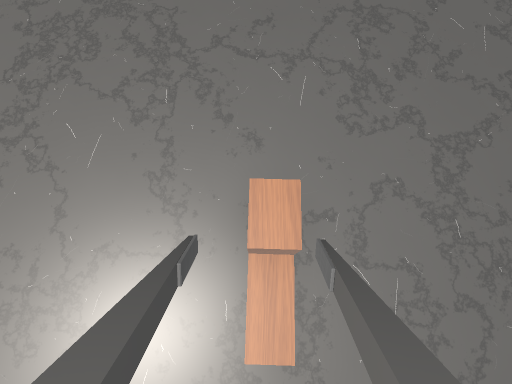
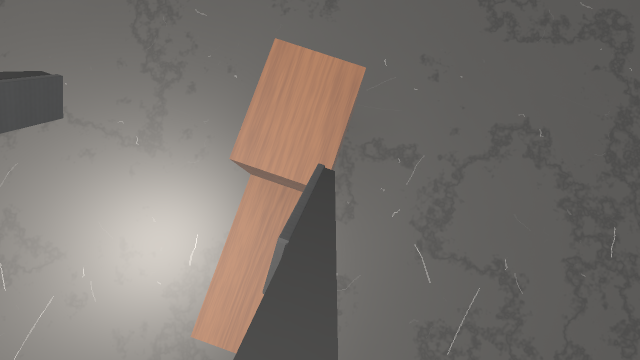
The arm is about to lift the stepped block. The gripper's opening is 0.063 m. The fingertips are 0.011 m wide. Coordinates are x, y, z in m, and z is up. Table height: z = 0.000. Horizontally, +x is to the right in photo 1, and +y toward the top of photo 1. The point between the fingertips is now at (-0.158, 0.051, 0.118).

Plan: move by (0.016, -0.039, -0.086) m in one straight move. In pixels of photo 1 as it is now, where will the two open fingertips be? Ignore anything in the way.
(237, 307) and (317, 309)

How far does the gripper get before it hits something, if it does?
All the way

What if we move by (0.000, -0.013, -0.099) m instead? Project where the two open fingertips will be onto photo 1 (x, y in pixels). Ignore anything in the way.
(219, 272) and (293, 274)

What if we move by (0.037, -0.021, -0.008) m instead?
(266, 284) and (383, 288)
